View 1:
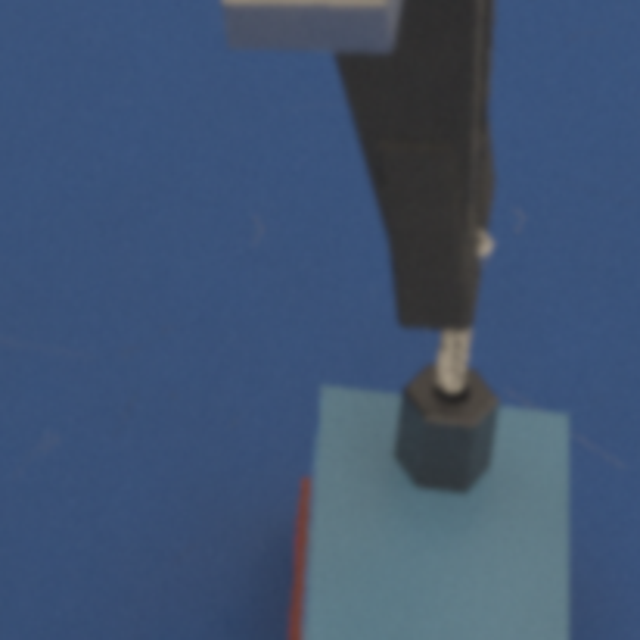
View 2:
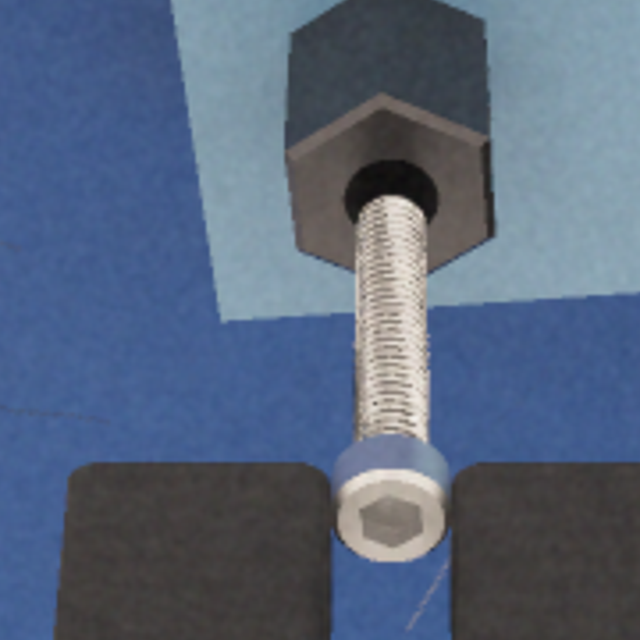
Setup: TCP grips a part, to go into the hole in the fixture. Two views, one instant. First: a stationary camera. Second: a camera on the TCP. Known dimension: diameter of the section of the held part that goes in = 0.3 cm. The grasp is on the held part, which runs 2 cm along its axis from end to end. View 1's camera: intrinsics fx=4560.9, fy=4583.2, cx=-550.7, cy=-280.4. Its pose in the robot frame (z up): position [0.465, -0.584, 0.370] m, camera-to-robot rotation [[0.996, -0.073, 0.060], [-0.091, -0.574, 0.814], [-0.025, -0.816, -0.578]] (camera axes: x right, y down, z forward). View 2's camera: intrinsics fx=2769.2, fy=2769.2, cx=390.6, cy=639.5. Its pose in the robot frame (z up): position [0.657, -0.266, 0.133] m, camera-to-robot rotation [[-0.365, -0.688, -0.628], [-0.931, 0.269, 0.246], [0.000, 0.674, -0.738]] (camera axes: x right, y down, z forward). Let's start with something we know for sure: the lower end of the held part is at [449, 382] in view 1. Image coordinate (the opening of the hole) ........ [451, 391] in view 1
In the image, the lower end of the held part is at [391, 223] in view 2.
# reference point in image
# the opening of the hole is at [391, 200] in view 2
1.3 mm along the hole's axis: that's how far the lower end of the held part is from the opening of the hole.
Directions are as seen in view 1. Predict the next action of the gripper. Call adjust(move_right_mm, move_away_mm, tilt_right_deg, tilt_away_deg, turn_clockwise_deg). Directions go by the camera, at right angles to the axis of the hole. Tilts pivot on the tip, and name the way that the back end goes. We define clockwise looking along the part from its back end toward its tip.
adjust(0.3, 0.0, 0, 0, 0)
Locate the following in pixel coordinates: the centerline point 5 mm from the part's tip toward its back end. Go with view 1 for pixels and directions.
[454, 347]
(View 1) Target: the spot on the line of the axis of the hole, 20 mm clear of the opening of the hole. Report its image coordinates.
[471, 249]
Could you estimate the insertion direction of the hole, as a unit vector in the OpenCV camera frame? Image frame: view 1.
[0.03, 0.82, 0.58]
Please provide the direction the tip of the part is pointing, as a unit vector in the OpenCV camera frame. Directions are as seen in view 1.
[0.02, 0.82, 0.58]
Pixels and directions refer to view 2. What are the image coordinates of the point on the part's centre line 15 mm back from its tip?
[391, 438]
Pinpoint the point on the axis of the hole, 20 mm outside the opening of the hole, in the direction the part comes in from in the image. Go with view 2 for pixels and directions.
[391, 493]
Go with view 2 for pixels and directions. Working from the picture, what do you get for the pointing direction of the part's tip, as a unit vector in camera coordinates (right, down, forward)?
[0.00, -0.67, 0.74]
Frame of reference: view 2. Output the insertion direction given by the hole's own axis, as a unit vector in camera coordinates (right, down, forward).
[0.00, -0.67, 0.74]
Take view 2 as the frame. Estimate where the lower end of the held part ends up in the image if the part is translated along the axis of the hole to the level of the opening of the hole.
[391, 206]
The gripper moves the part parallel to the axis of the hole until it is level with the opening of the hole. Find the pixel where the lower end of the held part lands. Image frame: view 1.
[448, 391]
